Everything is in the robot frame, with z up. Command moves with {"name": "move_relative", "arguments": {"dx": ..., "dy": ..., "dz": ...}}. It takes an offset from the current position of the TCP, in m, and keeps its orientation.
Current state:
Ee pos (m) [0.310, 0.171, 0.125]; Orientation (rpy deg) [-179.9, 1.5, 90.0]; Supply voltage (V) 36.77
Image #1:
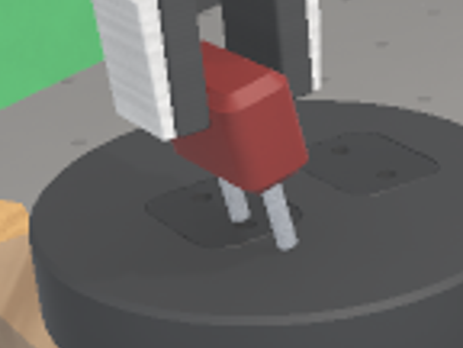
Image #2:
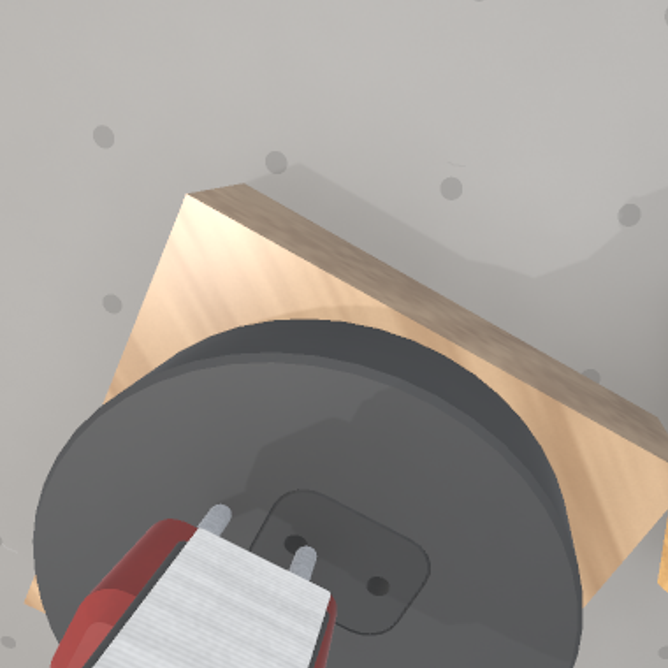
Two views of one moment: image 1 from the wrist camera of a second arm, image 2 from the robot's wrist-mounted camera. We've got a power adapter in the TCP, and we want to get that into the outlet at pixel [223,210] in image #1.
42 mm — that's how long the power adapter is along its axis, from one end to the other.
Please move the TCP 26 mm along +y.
{"name": "move_relative", "arguments": {"dx": 0.000, "dy": 0.026, "dz": 0.000}}
